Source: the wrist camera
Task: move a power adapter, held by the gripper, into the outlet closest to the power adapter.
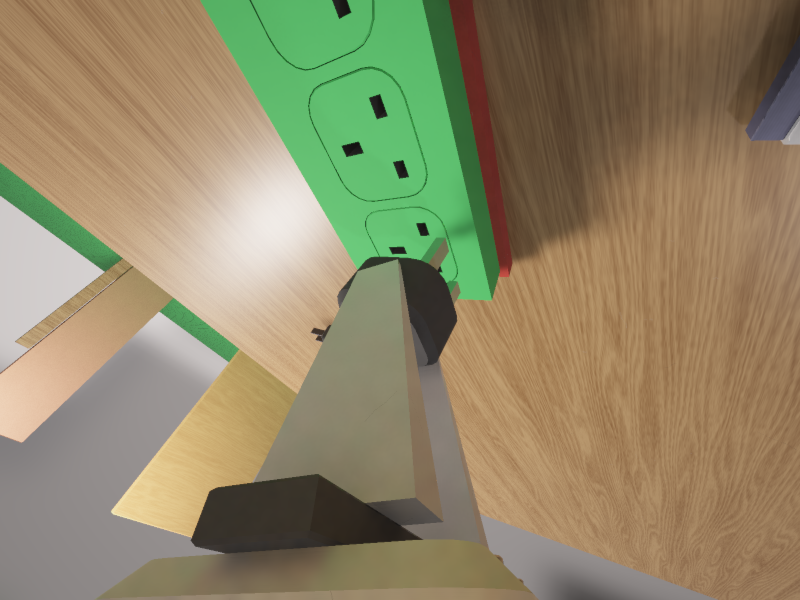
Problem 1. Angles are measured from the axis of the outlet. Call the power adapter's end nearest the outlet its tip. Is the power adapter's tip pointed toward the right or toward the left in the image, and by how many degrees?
Toward the right, 6°
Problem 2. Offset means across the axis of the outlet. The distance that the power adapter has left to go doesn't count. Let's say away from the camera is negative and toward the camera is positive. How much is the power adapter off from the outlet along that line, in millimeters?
+9 mm
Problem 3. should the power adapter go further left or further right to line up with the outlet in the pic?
further left
